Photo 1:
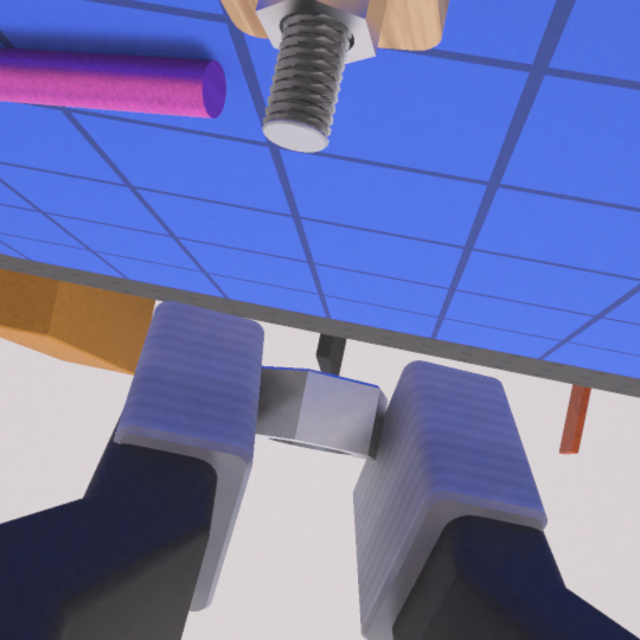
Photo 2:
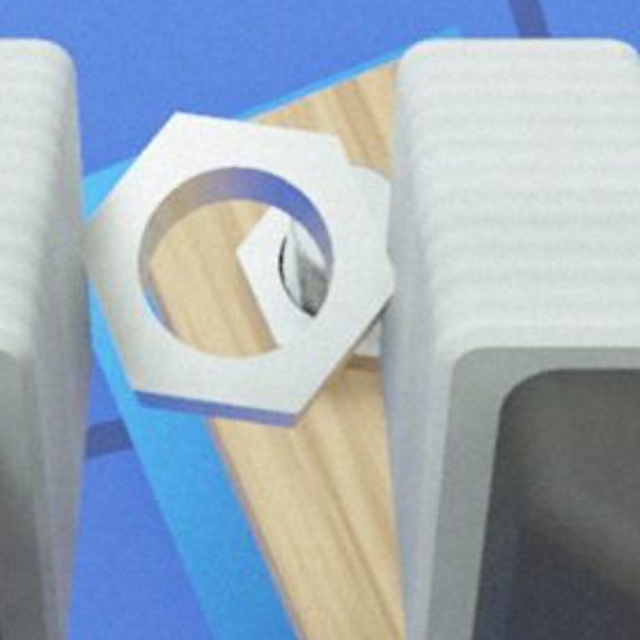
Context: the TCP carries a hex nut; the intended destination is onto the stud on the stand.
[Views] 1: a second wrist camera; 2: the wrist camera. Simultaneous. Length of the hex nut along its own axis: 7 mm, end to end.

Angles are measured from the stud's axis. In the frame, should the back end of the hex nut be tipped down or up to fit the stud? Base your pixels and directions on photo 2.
up
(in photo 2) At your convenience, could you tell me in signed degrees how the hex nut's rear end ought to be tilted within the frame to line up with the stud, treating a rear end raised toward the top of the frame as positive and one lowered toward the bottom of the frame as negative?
+2°
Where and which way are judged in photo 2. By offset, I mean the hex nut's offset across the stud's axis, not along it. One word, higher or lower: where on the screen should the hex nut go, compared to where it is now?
higher
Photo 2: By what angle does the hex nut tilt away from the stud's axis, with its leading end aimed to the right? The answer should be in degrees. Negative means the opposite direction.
+1
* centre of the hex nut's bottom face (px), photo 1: (323, 381)
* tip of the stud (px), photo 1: (294, 138)
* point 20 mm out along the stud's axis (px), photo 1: (258, 308)
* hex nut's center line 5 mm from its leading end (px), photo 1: (313, 429)
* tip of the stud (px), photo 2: (349, 219)
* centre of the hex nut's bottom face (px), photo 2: (237, 289)
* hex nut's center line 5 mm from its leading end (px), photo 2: (236, 268)
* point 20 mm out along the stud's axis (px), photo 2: (372, 124)
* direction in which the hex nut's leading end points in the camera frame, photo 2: [0.01, 0.20, 0.98]
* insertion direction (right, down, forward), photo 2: [0.00, 0.23, 0.97]
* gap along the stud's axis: 27.6 mm
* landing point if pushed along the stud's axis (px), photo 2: (237, 384)
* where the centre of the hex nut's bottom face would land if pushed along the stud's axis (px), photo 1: (378, 119)
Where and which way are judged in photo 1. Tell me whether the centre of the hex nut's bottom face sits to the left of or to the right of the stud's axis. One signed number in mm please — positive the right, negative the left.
+8.5
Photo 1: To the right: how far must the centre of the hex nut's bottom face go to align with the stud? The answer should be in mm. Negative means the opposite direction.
-8.5
